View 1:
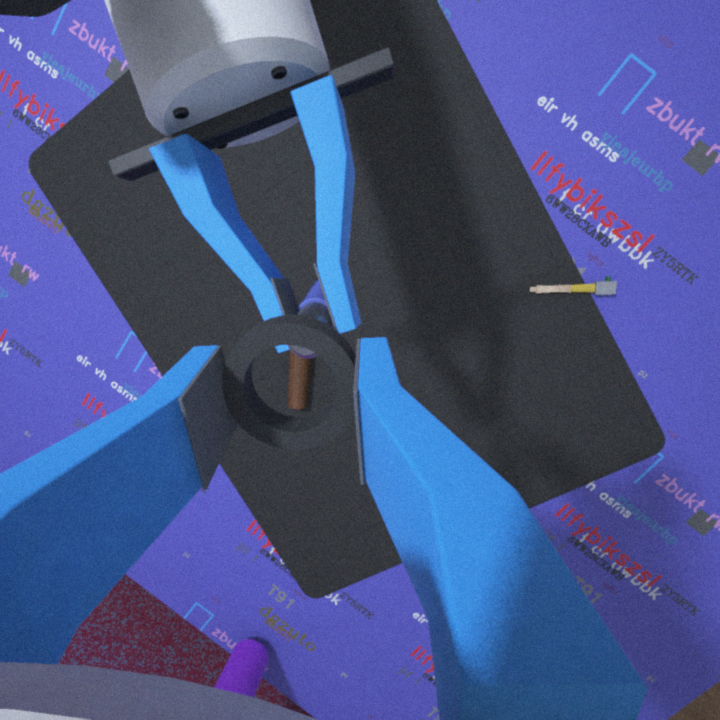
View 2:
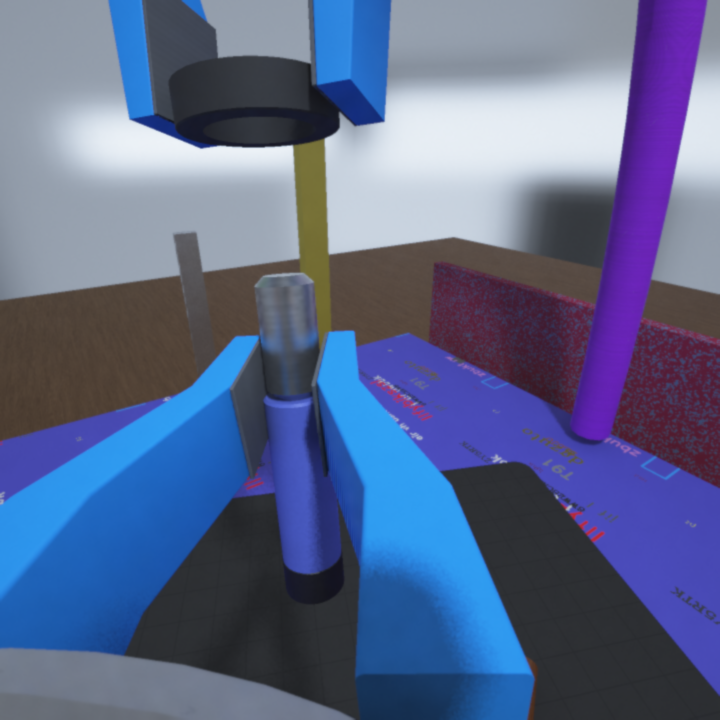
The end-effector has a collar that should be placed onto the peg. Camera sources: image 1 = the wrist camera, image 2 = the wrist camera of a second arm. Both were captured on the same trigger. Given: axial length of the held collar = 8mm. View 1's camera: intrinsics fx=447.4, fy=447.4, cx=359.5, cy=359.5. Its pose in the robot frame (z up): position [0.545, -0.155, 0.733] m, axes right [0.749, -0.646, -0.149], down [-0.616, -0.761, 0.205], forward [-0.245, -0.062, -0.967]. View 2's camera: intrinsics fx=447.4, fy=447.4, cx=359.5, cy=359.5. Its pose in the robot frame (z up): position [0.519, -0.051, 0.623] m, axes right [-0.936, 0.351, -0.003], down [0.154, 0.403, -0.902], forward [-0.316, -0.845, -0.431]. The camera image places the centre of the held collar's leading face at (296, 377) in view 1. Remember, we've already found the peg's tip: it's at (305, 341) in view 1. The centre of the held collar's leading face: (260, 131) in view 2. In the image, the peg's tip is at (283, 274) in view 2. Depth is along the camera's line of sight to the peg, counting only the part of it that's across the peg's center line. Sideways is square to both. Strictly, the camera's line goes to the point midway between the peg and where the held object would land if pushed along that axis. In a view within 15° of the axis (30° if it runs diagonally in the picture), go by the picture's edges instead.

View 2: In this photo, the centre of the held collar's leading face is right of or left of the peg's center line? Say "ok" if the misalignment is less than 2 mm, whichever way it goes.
ok

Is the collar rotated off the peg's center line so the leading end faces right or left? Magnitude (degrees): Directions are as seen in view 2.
0°

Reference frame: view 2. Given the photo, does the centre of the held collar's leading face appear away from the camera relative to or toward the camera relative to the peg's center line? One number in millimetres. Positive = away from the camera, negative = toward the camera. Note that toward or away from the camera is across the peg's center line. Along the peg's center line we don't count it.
0.9
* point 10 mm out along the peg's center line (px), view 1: (300, 352)
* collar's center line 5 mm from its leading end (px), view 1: (292, 385)
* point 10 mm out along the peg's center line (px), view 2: (278, 227)
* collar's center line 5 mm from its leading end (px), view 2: (257, 104)
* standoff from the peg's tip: 29.1 mm
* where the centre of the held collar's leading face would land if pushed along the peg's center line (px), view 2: (276, 275)
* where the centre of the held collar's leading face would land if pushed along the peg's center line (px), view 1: (311, 341)
